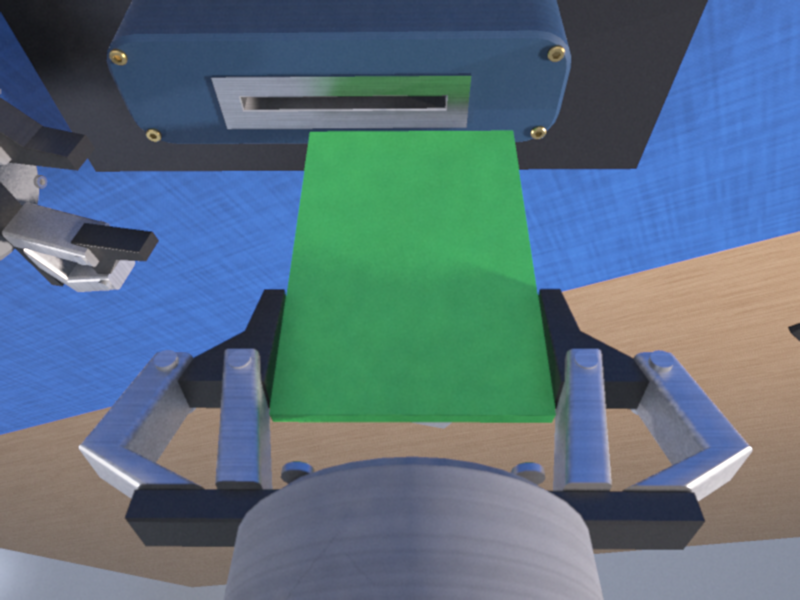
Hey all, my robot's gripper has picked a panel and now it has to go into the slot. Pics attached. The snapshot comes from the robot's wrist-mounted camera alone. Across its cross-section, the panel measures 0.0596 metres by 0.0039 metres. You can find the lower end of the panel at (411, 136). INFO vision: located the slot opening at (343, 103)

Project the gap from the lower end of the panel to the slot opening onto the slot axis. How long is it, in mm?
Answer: 7.2 mm

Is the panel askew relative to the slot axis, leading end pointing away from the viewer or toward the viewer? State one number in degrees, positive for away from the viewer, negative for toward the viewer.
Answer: 0

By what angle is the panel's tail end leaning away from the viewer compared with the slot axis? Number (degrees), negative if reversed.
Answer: 0

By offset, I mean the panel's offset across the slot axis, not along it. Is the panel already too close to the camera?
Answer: No

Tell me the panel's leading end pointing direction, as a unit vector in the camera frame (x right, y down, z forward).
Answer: [0.01, -0.82, 0.57]

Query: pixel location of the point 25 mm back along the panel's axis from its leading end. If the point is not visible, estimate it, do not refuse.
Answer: (411, 197)

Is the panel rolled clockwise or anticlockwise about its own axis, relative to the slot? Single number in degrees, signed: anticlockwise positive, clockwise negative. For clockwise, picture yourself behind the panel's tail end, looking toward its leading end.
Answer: 0

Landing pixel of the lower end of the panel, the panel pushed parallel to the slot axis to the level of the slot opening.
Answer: (411, 120)
